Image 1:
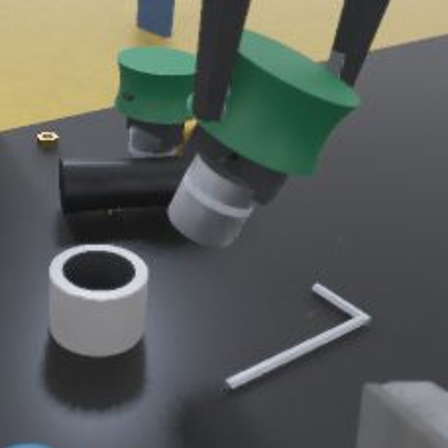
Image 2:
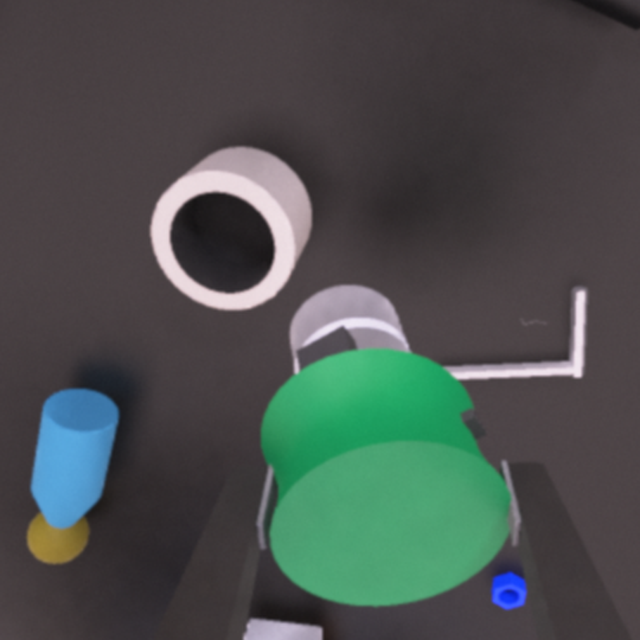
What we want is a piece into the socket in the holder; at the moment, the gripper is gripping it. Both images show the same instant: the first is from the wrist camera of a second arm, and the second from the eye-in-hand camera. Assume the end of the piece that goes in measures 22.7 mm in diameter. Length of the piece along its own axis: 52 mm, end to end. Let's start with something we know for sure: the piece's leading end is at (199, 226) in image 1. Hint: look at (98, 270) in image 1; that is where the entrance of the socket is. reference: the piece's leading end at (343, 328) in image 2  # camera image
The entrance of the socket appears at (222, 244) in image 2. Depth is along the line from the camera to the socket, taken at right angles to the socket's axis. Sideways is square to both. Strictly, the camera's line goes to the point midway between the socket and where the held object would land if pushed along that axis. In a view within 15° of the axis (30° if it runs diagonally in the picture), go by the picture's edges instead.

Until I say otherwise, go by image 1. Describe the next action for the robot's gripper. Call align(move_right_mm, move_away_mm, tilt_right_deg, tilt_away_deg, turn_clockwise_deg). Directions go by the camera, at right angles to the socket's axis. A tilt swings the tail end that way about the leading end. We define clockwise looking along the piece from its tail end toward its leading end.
align(-30.6, -6.3, -19, 0, 0)
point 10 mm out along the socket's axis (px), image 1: (100, 243)
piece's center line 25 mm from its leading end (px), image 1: (239, 156)
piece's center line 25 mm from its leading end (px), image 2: (364, 410)
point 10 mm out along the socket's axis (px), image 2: (209, 260)
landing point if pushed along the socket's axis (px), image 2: (352, 298)
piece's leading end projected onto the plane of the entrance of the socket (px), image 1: (193, 267)

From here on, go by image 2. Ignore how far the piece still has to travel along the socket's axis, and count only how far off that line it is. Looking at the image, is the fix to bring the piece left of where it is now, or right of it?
The fix is to bring it left.

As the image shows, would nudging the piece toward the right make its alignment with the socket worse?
Yes
